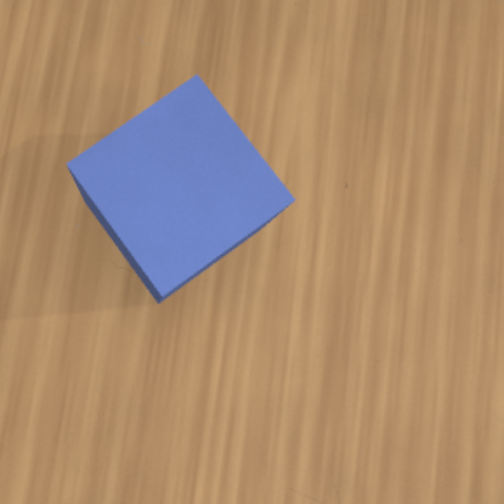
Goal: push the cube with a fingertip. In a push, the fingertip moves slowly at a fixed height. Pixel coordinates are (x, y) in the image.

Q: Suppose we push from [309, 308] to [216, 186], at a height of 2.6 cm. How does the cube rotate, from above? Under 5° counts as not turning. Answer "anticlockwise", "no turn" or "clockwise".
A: anticlockwise
